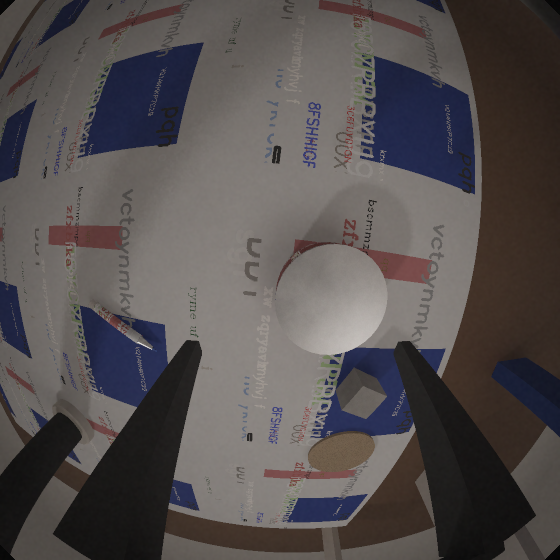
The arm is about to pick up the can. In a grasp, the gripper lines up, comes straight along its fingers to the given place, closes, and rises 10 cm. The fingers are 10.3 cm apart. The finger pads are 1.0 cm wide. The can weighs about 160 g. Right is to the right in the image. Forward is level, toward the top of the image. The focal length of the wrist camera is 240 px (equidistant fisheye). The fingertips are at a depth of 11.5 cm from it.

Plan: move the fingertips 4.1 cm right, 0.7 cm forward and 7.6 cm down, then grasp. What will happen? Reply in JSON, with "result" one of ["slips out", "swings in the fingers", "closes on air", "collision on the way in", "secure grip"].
{"result": "collision on the way in"}

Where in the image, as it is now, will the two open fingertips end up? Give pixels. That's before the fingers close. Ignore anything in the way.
(281, 294) and (401, 295)

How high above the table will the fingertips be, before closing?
1.7 cm

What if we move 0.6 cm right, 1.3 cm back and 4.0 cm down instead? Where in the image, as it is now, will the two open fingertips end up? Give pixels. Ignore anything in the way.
(229, 336) and (377, 336)

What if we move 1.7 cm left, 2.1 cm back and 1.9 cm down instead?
(188, 359) and (352, 364)

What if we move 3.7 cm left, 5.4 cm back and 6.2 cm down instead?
(190, 365) and (311, 371)

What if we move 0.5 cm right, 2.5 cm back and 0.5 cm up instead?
(213, 390) and (398, 387)

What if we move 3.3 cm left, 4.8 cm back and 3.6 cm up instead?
(140, 446) and (339, 465)

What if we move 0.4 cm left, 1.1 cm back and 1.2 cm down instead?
(202, 353) and (378, 355)

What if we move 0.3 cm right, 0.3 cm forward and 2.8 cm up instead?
(185, 371) and (426, 368)

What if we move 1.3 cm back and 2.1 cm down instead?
(213, 350) and (379, 350)
